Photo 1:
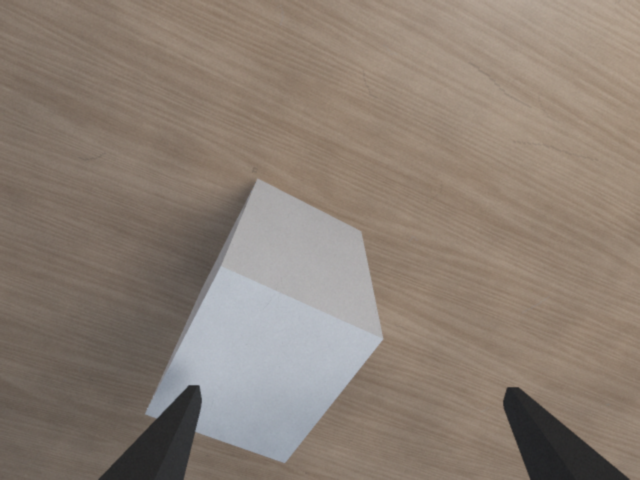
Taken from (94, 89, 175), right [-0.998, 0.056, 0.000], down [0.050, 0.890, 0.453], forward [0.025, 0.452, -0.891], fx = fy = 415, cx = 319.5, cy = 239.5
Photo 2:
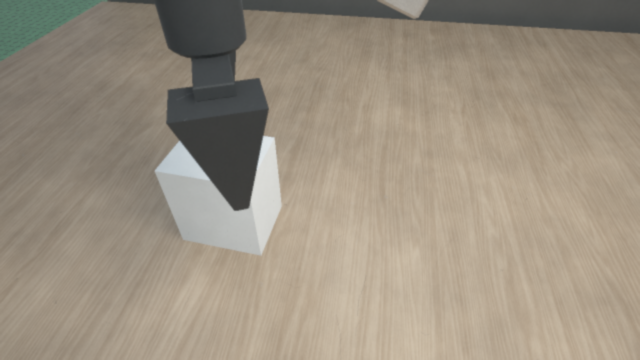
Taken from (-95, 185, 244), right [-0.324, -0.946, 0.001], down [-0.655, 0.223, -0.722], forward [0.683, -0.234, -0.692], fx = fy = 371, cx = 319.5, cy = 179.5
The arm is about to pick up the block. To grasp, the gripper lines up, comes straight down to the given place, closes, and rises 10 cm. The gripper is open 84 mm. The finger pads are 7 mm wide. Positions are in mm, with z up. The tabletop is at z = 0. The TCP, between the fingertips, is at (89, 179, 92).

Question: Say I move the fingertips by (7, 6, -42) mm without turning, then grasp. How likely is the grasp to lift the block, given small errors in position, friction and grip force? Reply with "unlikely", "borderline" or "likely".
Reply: unlikely

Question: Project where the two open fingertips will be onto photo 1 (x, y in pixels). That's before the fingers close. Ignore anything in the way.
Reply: (214, 317) and (439, 318)

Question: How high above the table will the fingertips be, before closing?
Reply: 50 mm

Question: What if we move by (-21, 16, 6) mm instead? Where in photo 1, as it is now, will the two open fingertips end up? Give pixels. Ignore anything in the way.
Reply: (278, 447) and (579, 449)

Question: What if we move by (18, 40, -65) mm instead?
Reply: (213, 346) and (396, 347)
